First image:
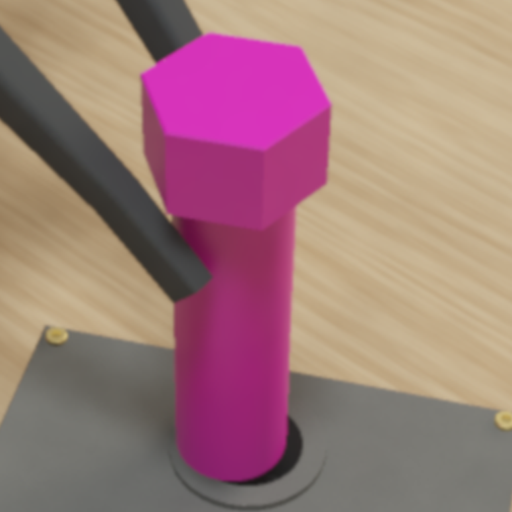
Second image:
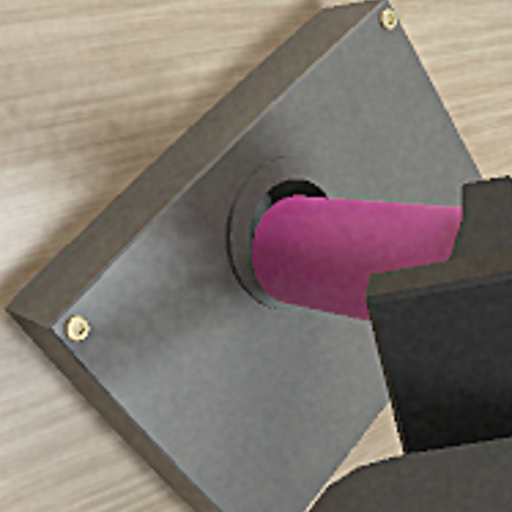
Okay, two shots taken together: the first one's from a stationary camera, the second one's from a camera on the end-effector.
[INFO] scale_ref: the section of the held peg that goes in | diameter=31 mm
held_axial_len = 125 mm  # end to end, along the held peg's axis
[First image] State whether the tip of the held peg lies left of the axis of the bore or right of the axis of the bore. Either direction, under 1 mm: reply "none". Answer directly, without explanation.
left

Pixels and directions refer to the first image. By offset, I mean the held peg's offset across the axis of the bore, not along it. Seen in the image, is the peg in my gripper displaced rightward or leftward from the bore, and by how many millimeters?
Leftward, 5 mm

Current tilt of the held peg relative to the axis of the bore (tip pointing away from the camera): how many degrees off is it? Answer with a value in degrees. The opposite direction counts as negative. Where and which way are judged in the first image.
0

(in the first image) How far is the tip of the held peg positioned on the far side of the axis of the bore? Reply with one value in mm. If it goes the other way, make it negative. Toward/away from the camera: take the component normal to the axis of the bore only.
-1
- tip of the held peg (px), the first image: x=230, y=437
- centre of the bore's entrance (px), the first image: x=247, y=442
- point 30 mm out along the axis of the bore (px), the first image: x=249, y=371
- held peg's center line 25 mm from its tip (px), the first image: x=231, y=378
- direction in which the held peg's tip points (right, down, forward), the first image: [-0.01, 0.71, 0.70]
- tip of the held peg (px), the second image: x=296, y=250
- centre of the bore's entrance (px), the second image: x=295, y=233
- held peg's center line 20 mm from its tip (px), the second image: x=341, y=256
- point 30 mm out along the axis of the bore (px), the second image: x=364, y=241
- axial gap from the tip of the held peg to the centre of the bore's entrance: 3 mm
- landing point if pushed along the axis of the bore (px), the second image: x=289, y=249
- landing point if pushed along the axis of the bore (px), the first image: x=230, y=445
